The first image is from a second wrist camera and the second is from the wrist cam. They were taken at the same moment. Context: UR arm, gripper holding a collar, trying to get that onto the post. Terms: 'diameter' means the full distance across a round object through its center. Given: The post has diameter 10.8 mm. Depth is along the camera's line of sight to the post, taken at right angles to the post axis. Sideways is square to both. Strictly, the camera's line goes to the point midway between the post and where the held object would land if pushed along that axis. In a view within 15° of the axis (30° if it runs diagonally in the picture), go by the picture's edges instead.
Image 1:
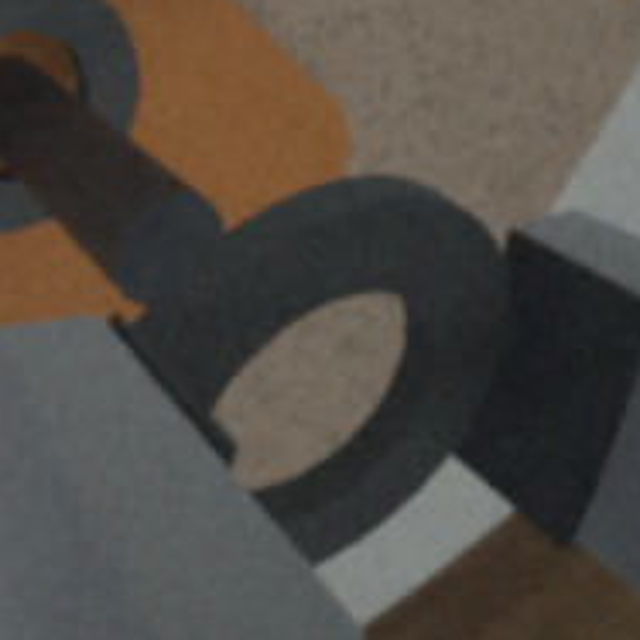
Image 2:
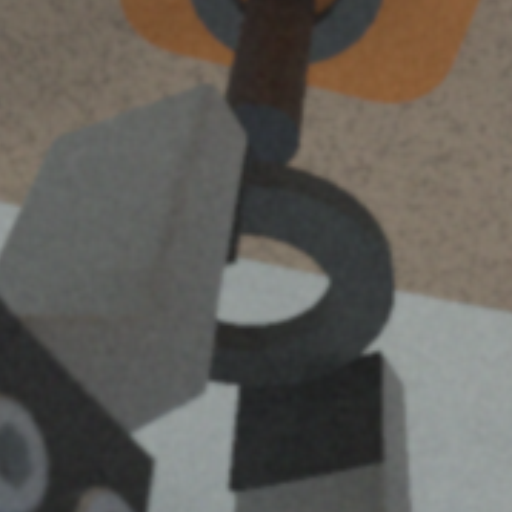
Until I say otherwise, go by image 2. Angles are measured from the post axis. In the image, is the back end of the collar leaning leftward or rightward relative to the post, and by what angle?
Rightward, 3°
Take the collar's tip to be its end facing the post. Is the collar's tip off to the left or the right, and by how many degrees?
The left, 3°
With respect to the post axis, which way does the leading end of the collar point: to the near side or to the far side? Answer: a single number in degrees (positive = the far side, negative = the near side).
0
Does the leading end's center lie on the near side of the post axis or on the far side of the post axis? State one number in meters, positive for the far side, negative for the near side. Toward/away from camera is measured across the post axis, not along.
0.0004
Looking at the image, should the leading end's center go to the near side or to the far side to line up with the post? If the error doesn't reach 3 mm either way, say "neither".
neither
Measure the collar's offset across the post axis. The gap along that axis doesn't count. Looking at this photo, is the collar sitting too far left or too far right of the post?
It's sitting too far right.
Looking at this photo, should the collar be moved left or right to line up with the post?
It should be moved left.
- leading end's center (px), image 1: (294, 384)
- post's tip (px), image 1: (170, 251)
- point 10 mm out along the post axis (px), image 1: (225, 302)
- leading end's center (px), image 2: (246, 269)
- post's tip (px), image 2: (258, 138)
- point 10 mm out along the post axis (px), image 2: (250, 191)
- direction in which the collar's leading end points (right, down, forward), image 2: [-0.11, -0.63, 0.77]
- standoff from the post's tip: 0.0221 m
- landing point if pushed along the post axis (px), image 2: (264, 142)
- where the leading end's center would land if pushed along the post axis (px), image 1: (160, 257)
